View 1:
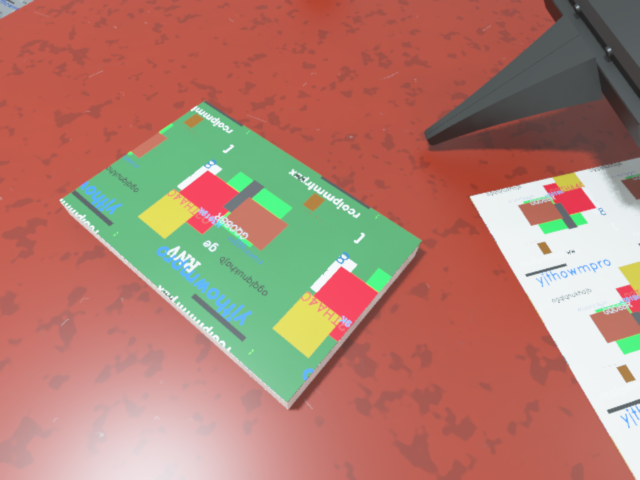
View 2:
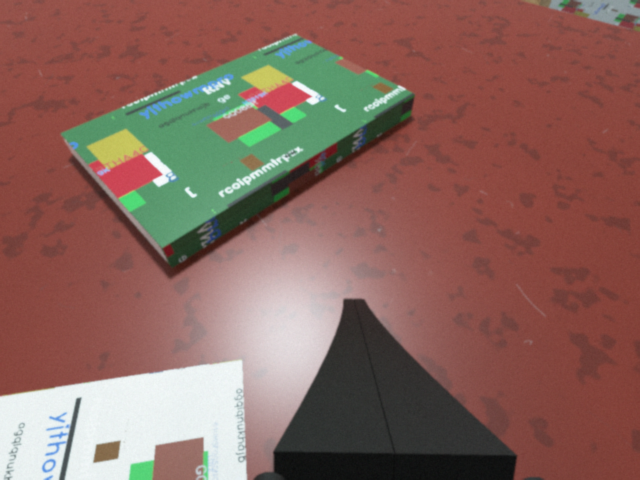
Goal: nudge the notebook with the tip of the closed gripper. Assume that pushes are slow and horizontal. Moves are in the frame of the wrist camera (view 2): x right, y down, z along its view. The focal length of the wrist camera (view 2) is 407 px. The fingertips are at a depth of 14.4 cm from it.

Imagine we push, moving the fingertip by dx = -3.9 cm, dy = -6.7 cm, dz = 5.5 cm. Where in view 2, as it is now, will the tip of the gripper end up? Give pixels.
[264, 150]

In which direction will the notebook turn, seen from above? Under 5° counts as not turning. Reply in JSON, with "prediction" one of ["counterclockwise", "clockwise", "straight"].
{"prediction": "straight"}

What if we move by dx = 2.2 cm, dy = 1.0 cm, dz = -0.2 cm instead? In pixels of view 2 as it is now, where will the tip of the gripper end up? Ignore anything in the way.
[417, 336]

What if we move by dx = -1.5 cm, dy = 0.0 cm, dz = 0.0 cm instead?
[311, 306]

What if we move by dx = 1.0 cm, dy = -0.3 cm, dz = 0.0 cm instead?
[380, 297]
